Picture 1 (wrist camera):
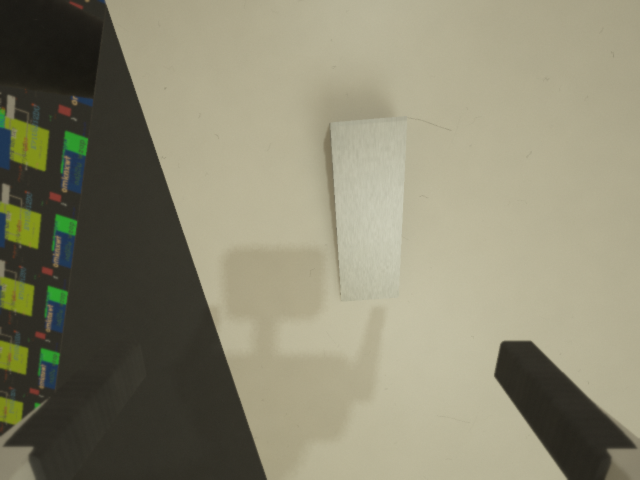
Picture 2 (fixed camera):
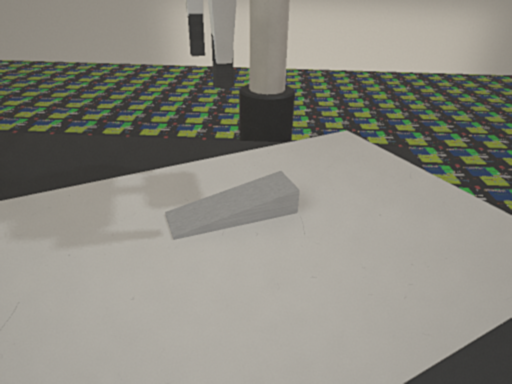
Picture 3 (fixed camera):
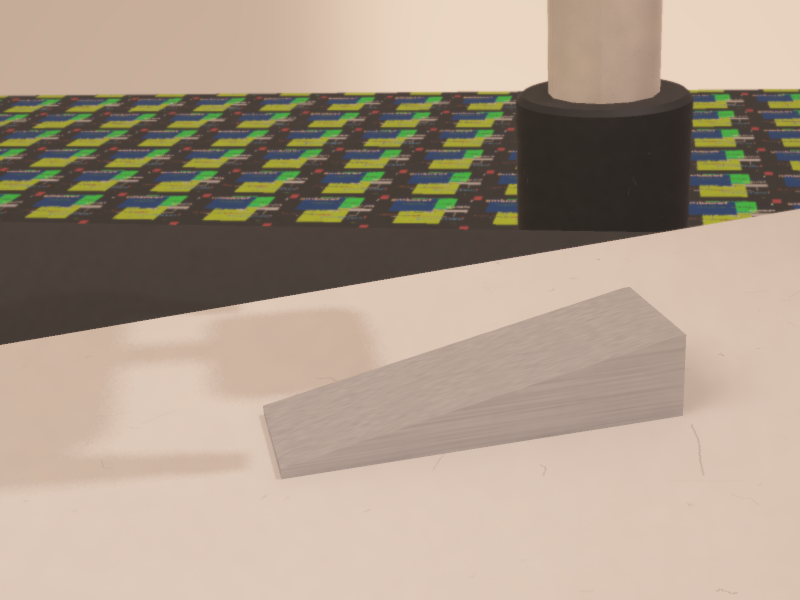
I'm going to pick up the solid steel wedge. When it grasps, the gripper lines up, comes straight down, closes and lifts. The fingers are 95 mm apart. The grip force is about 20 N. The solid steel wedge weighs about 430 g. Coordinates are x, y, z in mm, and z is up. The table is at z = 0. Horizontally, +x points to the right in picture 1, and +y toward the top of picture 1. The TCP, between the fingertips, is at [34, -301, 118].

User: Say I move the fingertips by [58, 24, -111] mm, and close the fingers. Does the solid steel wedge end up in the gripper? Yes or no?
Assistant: No

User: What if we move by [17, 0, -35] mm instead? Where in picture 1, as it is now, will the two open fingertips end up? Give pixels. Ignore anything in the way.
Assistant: [237, 296] and [493, 297]

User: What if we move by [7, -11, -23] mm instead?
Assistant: [202, 339] and [475, 340]

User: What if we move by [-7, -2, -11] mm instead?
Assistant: [139, 338] and [452, 339]
